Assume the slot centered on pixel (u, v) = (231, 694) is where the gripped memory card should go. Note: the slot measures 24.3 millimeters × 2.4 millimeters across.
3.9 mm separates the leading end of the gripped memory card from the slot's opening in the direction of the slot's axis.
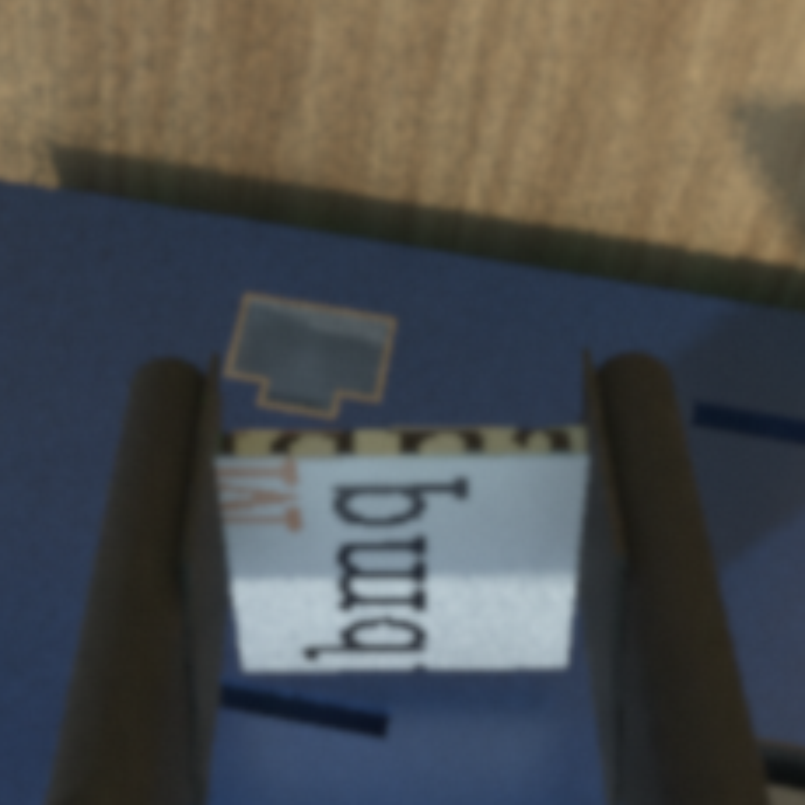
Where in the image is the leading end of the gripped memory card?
(404, 656)
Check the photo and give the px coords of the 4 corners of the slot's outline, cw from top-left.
(79, 649), (392, 709), (386, 740), (71, 679)
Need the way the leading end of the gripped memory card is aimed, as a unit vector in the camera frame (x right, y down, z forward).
[0.02, 0.68, 0.73]
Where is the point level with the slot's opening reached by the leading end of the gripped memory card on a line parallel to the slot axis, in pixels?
(402, 678)
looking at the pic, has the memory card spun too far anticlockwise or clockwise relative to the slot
anticlockwise
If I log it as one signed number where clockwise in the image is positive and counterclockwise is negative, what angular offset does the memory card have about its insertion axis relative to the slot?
-11°
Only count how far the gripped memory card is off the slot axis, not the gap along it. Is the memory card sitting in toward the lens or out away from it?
out
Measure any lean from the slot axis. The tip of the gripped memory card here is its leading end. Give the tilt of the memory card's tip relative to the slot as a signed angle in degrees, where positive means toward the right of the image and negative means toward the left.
+2°
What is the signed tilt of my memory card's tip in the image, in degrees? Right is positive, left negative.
2°
